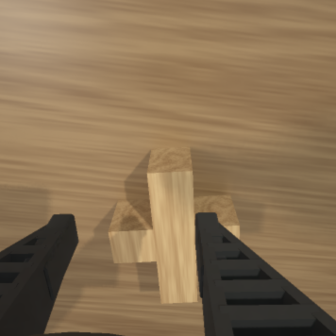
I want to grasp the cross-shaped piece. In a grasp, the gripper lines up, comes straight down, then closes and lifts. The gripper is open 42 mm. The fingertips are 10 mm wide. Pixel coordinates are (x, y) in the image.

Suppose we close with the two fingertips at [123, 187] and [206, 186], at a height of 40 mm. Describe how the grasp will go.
The fingers miss it, and close on air.
